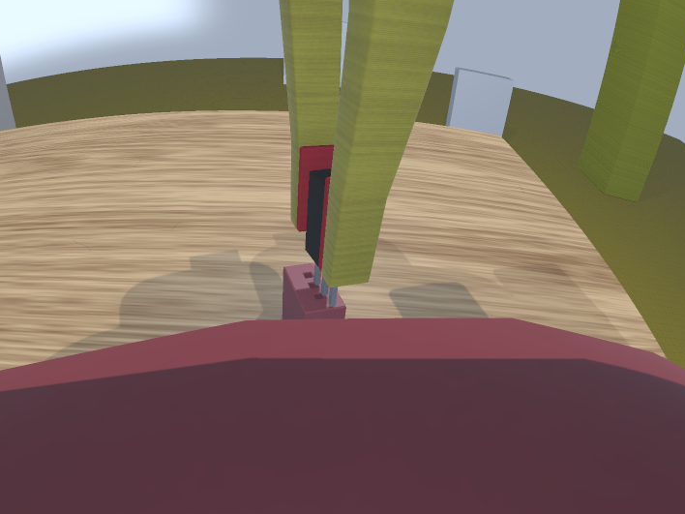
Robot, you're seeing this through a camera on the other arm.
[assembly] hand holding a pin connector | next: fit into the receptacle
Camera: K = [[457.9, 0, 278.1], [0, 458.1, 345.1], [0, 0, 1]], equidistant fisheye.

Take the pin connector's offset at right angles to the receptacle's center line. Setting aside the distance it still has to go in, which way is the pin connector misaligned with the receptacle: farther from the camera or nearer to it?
Nearer
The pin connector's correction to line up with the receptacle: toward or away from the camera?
Away
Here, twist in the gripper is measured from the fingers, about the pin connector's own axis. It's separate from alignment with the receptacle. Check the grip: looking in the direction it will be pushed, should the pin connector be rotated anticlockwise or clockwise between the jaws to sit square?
It should be rotated clockwise between the jaws.
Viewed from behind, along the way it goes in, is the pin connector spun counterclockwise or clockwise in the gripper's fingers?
counterclockwise
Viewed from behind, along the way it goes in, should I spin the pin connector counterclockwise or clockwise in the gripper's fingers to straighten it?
clockwise
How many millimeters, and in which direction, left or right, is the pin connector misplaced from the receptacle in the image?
3 mm, right
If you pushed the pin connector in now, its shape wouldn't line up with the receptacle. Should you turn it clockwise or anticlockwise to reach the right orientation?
Turn it clockwise.
